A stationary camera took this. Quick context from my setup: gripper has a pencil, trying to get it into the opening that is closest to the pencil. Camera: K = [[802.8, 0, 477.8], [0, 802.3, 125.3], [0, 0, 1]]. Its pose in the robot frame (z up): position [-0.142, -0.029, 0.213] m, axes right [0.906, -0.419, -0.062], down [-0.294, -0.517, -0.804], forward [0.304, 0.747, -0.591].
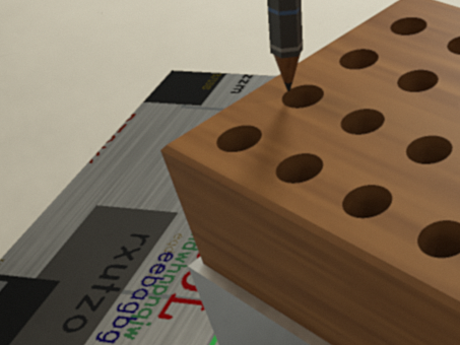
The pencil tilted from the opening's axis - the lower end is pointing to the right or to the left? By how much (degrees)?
Left, 9°
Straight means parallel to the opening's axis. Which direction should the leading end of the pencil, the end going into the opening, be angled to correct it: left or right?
right
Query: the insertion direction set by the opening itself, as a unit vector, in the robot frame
[0.00, 0.00, -1.00]
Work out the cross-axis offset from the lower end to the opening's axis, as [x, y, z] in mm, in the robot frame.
[3.1, -2.0, 0.0]
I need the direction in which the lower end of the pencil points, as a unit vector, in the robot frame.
[-0.17, -0.03, -0.99]
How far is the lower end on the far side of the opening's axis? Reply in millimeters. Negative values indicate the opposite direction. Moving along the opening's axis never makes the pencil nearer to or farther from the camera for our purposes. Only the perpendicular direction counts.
+2
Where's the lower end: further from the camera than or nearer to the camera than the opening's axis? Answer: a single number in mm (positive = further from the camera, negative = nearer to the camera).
+2
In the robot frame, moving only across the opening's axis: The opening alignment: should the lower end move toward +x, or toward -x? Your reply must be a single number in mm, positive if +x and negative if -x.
+3
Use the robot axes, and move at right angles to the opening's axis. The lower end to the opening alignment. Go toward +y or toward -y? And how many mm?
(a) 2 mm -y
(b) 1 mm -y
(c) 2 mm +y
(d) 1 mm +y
a
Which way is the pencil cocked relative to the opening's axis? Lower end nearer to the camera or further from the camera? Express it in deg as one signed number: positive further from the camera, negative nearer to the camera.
-3
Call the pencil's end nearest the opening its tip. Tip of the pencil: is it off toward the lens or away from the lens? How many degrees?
Toward the lens, 3°
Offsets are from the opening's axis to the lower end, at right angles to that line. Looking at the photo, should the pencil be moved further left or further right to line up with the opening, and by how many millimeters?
Further right, 3 mm
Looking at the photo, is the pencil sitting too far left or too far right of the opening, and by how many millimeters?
Too far left, 3 mm
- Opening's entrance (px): (302,96)
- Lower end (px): (288,90)
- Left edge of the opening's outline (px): (281,100)
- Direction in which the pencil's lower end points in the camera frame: [-0.08, 0.86, 0.51]
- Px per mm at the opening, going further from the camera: 2.0
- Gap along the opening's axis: 2 mm
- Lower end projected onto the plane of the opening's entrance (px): (290,95)
